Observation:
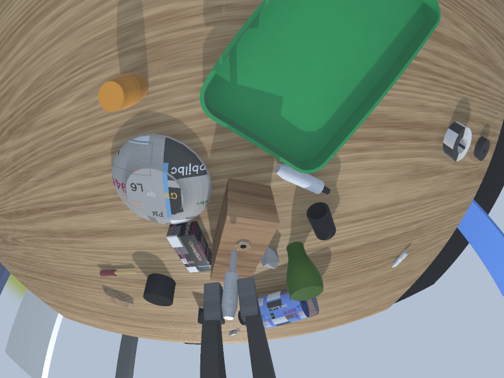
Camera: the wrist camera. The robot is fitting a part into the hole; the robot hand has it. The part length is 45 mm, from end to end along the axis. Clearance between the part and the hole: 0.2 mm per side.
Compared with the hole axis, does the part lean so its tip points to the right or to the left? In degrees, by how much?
right, 5 deg
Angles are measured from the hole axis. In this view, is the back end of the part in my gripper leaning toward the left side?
Yes
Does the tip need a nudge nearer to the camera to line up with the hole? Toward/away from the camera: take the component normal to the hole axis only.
no
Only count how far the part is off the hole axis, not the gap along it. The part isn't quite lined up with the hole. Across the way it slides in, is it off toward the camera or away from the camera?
toward
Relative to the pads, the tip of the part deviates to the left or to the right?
right
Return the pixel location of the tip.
(234, 251)
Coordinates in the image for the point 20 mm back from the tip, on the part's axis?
(231, 278)
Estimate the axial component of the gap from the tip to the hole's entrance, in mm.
8.8 mm
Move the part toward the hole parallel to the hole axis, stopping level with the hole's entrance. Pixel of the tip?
(234, 241)
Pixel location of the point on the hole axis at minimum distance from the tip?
(243, 256)
